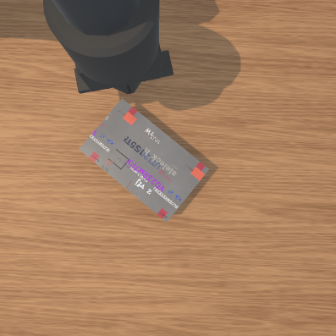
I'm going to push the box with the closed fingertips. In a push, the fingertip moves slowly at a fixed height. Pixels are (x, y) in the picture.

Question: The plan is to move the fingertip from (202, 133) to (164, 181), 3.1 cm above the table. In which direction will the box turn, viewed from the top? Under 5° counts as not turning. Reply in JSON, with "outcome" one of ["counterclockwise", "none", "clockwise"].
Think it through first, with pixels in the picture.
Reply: In the picture, it goes mostly down.
The center of mass is at (144, 160).
The push's line passes right of the center of mass.
Pushing down, right of the center of mass, turns it clockwise.
Answer: {"outcome": "clockwise"}
